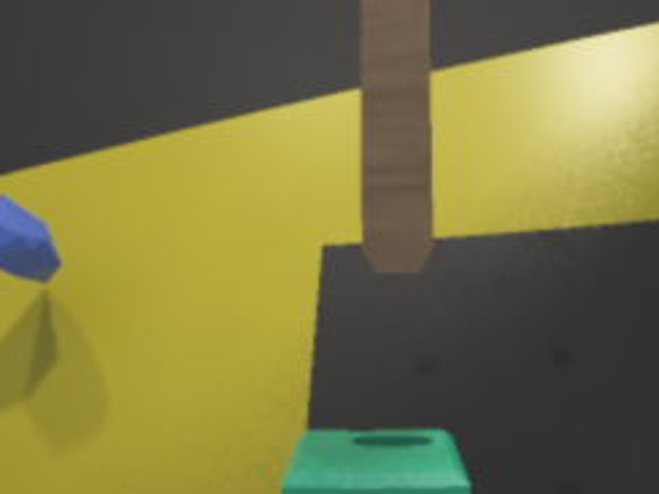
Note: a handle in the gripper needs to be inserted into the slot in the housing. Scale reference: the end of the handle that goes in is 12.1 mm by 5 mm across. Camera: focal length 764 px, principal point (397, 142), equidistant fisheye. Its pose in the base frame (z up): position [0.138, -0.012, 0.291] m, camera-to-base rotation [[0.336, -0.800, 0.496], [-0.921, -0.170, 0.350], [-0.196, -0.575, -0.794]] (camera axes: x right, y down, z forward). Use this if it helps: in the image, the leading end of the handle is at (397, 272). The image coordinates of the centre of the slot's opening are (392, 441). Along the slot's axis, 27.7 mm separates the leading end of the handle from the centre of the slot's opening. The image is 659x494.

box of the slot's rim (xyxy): [351, 435, 433, 446]
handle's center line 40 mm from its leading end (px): (394, 33)
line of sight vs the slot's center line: 74 degrees
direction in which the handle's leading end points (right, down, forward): [0.01, 0.99, -0.15]
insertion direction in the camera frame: [0.00, 0.99, -0.11]
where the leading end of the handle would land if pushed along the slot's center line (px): (397, 438)
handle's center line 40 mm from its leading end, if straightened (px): (396, 30)

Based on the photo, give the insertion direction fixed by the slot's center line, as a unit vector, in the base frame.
[-0.85, -0.21, -0.49]

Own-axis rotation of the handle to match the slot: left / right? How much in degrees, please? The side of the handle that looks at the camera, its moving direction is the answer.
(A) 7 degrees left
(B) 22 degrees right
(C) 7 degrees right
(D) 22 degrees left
B

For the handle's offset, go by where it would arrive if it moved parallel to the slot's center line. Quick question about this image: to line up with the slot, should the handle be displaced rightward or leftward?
It should be displaced leftward.

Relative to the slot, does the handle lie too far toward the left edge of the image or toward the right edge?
It lies too far toward the right edge.

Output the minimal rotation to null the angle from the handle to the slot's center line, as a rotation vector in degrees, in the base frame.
[1, -2, -1]

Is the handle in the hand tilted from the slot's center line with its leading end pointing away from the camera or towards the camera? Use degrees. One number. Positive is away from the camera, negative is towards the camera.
-3

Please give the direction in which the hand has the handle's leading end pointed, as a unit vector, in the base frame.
[-0.86, -0.23, -0.45]

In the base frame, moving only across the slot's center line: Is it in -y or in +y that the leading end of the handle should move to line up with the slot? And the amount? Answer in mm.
0 mm

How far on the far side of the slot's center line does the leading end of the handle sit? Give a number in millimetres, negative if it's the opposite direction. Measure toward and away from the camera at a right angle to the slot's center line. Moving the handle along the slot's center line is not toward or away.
2

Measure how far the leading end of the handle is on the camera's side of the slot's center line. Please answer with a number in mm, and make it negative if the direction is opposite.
-2
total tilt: 3 degrees
